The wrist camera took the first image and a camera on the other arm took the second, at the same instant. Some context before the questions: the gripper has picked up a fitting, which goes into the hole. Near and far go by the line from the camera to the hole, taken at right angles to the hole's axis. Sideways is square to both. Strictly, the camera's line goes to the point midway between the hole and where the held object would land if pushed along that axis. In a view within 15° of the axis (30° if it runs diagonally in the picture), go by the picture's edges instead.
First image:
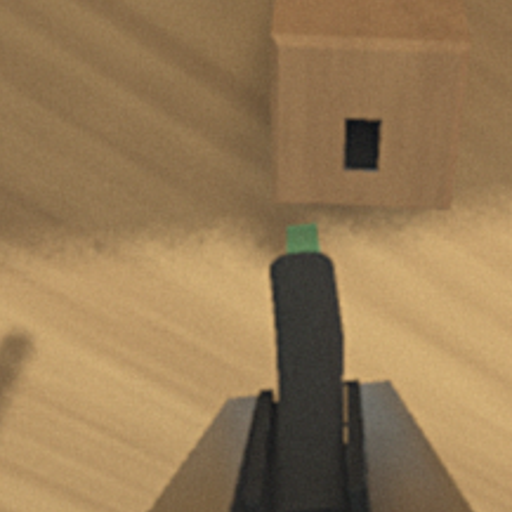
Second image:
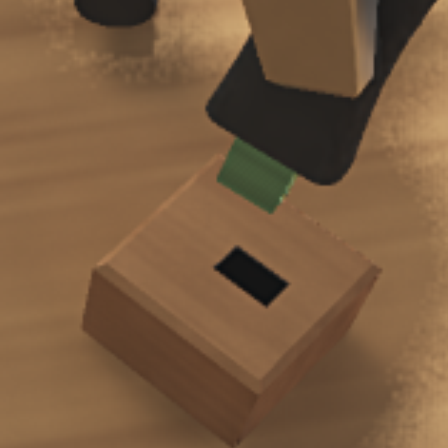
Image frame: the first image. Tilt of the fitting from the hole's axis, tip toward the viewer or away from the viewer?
toward
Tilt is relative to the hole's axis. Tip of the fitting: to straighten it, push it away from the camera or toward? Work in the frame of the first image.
Away
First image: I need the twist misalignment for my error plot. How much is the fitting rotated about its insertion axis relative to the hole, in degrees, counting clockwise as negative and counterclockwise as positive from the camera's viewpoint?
8°
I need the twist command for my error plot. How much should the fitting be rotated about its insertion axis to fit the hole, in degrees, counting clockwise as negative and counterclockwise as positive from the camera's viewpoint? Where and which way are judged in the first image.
-8°
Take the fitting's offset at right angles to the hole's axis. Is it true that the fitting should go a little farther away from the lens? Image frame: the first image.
Yes
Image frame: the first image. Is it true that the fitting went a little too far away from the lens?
No
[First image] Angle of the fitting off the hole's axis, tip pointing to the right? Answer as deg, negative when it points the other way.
-4
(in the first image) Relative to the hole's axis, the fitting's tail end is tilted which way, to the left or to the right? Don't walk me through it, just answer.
right
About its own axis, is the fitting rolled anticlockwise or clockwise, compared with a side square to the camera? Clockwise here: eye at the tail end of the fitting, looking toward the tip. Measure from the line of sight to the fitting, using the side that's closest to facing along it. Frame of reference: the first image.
anticlockwise
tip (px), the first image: (305, 246)
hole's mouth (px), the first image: (362, 145)
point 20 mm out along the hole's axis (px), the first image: (362, 256)
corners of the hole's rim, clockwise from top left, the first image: (346, 119), (380, 120), (377, 171), (344, 169)
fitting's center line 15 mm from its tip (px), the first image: (310, 363)
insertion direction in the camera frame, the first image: [-0.01, -0.58, 0.81]
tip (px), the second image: (251, 188)
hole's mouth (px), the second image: (251, 275)
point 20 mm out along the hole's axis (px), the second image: (297, 159)
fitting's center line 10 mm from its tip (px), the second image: (287, 117)
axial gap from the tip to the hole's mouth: 20 mm
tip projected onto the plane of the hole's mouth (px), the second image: (210, 302)
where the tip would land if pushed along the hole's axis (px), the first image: (312, 135)
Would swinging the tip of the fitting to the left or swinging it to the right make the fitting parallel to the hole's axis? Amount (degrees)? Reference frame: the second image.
5° right
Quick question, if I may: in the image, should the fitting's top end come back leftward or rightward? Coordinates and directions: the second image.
It should come back 5° leftward.
